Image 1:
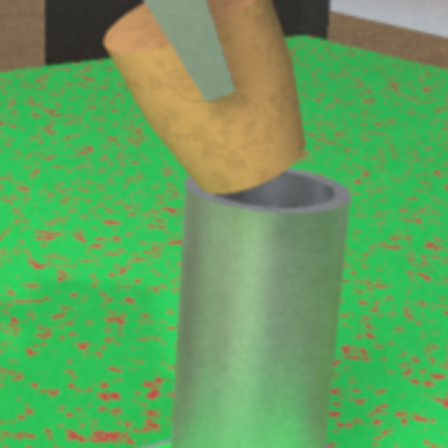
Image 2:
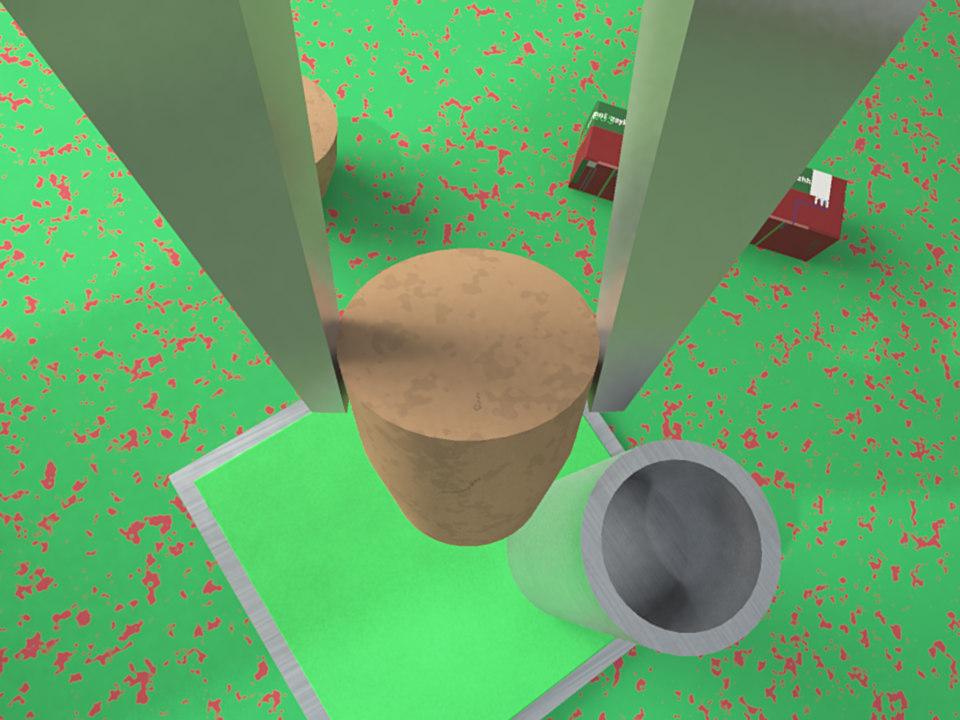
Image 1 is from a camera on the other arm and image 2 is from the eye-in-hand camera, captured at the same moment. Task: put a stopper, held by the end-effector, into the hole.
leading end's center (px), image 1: (251, 161)
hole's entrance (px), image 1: (268, 187)
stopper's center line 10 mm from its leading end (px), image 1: (229, 113)
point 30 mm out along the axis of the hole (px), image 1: (279, 45)
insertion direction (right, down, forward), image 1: [-0.12, 0.92, 0.36]
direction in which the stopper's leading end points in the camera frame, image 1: [0.30, 0.79, 0.54]
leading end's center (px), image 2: (468, 479)
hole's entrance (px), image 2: (682, 543)
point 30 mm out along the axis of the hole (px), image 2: (779, 539)
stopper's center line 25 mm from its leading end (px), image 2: (468, 362)
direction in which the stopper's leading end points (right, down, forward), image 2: [-0.01, 0.66, 0.75]
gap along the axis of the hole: 15.8 mm
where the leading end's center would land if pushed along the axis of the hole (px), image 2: (456, 489)
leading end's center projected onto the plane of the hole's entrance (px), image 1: (245, 244)
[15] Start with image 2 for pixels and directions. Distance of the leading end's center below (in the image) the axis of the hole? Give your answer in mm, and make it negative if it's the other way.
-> -15.6
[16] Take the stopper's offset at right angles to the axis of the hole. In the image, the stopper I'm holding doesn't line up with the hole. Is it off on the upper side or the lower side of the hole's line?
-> upper
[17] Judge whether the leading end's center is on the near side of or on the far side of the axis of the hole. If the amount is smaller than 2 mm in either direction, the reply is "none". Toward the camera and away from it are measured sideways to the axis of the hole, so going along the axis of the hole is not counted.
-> near side
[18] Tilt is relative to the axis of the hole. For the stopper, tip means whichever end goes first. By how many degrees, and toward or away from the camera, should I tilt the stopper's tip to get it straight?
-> 2 degrees, toward the camera.
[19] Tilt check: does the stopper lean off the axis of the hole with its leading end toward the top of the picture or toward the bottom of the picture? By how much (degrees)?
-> down, 27°
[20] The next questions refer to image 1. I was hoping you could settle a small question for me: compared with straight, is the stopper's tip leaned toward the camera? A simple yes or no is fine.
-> No
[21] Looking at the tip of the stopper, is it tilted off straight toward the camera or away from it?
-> Away
